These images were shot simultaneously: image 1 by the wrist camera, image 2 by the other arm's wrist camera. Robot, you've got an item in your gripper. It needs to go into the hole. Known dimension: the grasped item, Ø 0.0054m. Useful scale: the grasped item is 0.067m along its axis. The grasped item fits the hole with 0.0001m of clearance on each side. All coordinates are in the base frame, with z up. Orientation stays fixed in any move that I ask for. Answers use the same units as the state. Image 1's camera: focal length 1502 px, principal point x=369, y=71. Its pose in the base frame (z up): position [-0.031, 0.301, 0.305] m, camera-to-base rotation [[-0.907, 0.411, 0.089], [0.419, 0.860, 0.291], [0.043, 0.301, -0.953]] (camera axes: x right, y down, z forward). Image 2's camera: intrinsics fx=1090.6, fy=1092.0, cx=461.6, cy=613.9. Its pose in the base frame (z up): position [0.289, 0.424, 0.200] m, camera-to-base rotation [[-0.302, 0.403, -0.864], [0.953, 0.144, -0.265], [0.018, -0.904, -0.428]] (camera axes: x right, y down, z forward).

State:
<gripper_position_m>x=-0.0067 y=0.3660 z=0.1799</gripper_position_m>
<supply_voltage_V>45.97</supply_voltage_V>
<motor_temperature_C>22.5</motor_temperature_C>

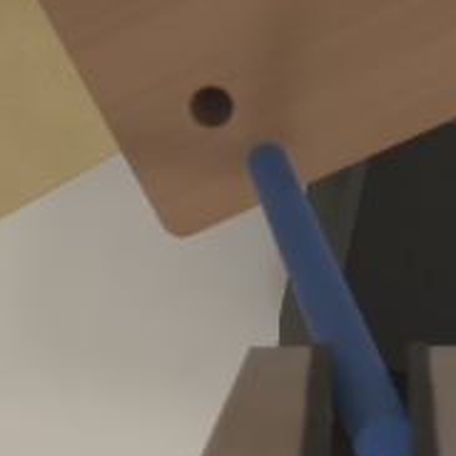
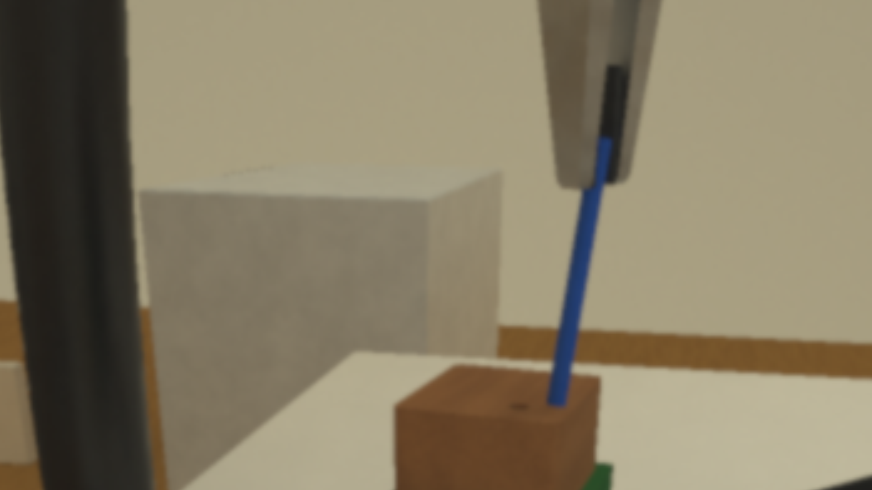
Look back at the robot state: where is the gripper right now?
x=-0.0067 y=0.3660 z=0.1799

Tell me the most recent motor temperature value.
22.5 C

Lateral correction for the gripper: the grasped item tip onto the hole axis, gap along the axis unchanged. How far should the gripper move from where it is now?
x=0.0031 y=-0.0095 z=0.0000

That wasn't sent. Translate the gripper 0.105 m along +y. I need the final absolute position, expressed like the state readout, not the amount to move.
x=-0.0067 y=0.4710 z=0.1799
